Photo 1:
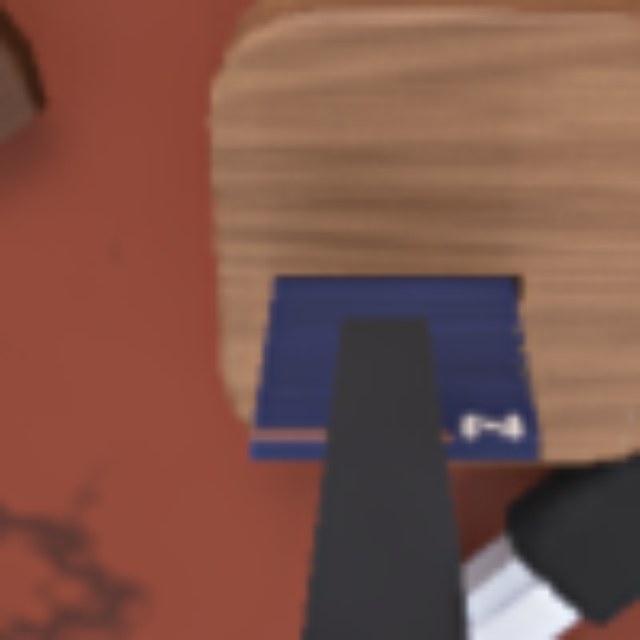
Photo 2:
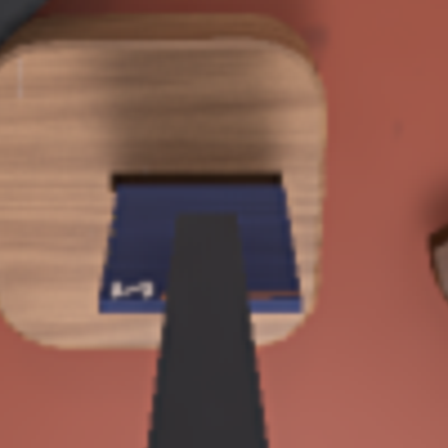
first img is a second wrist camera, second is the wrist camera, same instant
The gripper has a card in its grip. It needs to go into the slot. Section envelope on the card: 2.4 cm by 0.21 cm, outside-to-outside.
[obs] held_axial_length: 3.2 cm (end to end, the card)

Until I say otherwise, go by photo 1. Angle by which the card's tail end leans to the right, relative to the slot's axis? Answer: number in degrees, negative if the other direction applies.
1
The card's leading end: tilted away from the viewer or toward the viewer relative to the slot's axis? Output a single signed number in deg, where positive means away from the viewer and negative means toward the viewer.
0
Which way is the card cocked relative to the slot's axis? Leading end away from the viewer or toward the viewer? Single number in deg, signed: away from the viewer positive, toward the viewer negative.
0
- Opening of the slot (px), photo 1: x=400, y=290
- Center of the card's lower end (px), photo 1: x=393, y=287
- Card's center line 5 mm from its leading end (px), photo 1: x=393, y=309
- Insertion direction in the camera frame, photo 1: [0.01, -0.45, 0.90]
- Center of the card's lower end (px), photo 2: x=200, y=192
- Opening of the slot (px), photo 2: x=196, y=182
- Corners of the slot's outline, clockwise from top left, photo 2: x=108, y=173, x=283, y=171, x=282, y=191, x=109, y=193
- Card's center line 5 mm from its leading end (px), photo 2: x=200, y=207
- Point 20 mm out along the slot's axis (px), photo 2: x=196, y=245
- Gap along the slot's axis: 1.5 mm
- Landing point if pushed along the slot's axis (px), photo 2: x=200, y=188
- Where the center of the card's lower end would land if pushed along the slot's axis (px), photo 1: x=393, y=281
